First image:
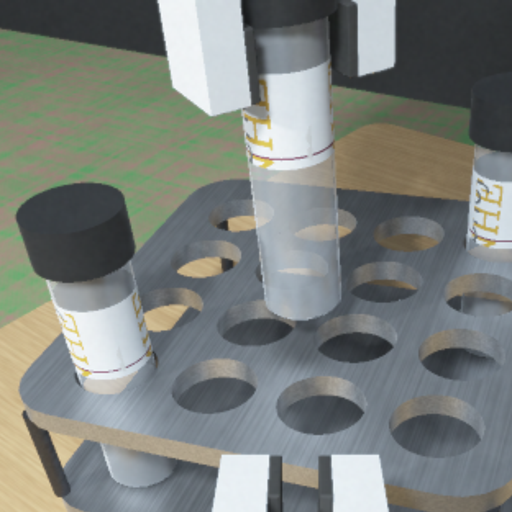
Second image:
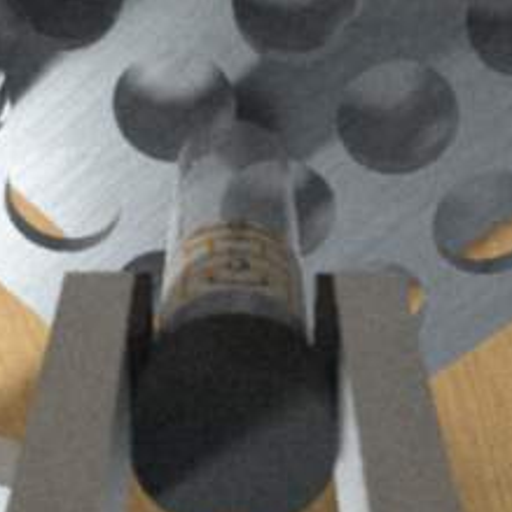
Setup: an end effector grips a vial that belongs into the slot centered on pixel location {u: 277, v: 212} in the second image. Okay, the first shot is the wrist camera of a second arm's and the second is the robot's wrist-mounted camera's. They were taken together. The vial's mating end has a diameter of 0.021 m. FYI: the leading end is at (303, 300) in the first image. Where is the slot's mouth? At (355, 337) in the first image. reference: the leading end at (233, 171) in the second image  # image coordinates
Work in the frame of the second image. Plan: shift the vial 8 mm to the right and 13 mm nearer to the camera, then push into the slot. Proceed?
No. That move goes the wrong way. Move the vial 8 mm to the right and 13 mm further from the camera. Then push it straight in.
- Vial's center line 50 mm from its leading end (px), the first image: (287, 116)
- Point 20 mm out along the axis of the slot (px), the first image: (353, 274)
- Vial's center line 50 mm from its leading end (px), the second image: (233, 309)
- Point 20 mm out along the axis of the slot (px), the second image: (281, 263)
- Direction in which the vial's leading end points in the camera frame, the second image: [0.00, -0.50, 0.87]
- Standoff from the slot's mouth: 8 mm
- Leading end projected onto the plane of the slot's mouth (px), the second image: (233, 152)
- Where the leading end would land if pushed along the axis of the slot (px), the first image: (305, 325)

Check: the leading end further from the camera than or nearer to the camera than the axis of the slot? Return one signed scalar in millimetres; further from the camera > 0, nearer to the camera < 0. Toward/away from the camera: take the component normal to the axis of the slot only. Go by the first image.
7

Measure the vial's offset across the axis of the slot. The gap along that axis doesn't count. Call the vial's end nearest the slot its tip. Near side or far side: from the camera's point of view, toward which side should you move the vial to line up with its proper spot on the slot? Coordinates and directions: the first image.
Near side

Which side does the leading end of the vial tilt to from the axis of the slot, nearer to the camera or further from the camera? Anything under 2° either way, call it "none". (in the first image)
none
